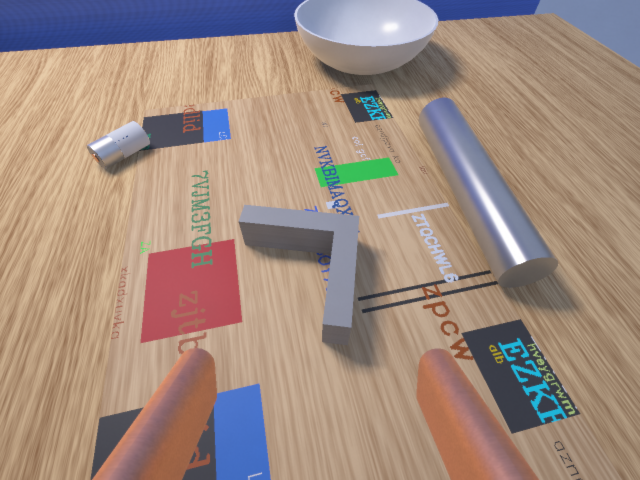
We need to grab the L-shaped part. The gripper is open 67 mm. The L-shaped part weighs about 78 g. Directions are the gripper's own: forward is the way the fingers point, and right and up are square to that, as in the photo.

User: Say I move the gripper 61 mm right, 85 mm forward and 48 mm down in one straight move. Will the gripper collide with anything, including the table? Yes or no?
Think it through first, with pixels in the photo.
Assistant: Path of the gripper's tip: (317, 378) to (416, 362)
Height above the table: 107 mm to 15 mm
Nothing is in the way.
Answer: No

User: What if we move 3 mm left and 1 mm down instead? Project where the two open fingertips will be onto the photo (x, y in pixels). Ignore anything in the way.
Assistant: (208, 381) and (408, 381)

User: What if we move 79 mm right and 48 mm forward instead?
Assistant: (414, 316) and (555, 316)

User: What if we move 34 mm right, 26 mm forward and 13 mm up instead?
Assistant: (317, 310) and (485, 311)

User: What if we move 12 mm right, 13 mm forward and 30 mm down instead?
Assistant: (262, 427) and (434, 427)

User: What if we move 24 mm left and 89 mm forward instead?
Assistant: (219, 285) and (333, 285)

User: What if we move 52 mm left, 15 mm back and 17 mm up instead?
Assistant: (9, 357) and (250, 357)

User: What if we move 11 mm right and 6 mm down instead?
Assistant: (249, 394) and (447, 394)
